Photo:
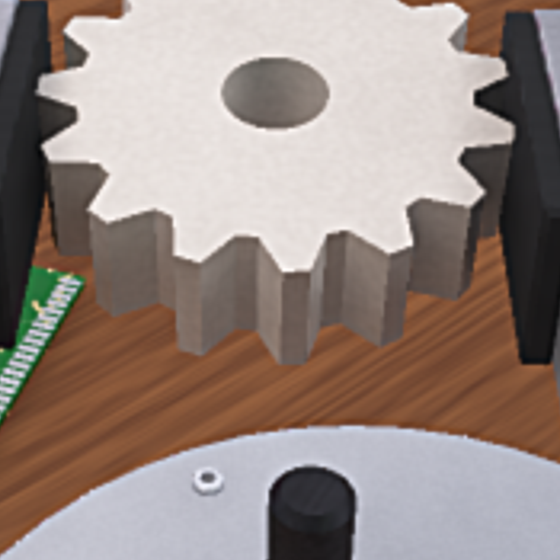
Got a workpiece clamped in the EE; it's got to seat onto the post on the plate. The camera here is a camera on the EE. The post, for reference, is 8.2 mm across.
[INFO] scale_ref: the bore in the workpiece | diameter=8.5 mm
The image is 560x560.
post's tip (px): (312, 490)
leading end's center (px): (272, 186)
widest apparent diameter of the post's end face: 64 px
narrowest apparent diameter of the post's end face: 48 px
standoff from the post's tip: 31 mm
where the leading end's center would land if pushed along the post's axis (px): (265, 447)
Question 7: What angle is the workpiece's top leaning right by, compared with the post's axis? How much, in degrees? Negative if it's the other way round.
0
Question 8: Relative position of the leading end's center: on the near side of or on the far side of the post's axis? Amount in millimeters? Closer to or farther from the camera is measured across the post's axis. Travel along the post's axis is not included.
5 mm to the far side
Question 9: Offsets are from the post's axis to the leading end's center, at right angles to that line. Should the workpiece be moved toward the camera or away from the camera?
toward the camera
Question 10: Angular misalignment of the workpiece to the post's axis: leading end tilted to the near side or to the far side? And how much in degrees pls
8° to the far side
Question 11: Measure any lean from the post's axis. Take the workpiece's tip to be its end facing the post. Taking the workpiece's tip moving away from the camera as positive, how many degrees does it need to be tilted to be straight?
-8°
